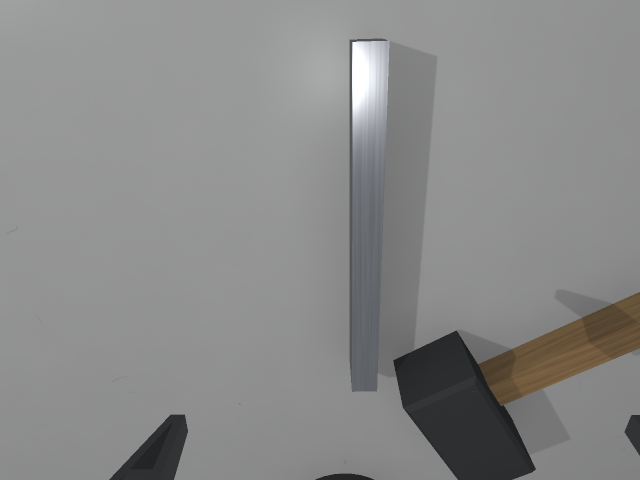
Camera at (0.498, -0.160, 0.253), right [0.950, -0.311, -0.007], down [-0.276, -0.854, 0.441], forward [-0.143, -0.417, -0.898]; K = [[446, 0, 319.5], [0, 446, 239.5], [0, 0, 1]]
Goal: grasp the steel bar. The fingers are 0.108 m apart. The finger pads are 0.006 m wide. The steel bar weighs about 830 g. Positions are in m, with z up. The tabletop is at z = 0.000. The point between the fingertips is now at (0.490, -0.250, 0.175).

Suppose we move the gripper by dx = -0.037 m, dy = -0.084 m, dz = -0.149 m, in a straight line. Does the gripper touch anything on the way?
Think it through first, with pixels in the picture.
Path of the gripper's tip: (406, 423) to (340, 335)
Height above the table: 0.175 m to 0.025 m
Nothing is in the way.
Answer: No.
